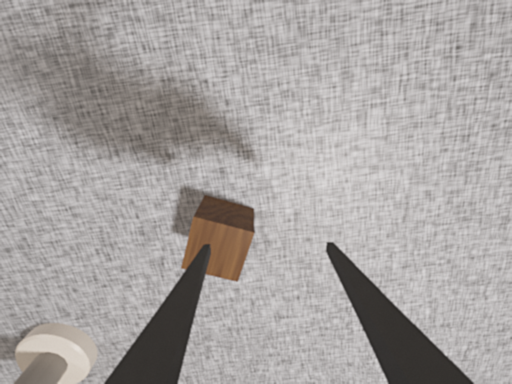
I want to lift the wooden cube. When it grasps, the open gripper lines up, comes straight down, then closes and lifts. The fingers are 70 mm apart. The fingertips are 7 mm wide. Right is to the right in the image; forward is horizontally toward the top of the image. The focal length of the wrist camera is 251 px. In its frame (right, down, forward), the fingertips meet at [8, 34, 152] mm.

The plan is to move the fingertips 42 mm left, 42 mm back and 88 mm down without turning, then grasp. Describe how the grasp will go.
It's held firmly, and lifts cleanly.
